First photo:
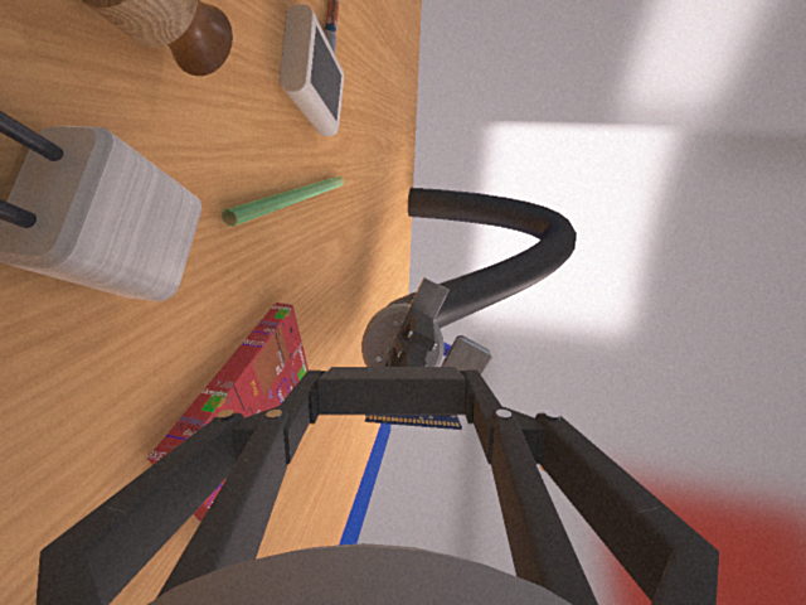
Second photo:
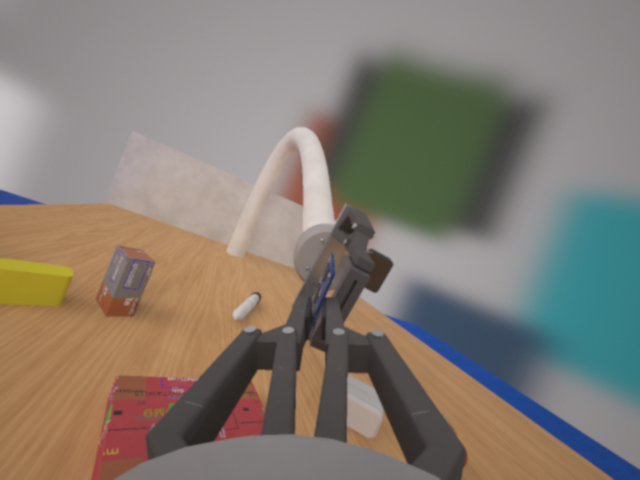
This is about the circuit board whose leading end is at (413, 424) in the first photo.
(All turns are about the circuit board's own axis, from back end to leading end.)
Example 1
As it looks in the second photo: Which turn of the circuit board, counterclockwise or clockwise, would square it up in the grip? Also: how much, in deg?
Counterclockwise, 21°
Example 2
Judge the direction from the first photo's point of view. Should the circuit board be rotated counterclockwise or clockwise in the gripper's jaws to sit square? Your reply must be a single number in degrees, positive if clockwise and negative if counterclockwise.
21
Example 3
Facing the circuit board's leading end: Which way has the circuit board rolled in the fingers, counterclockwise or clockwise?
Counterclockwise
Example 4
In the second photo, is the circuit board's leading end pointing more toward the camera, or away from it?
Away
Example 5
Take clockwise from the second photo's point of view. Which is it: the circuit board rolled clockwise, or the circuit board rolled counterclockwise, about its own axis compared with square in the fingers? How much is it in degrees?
Clockwise, 21°
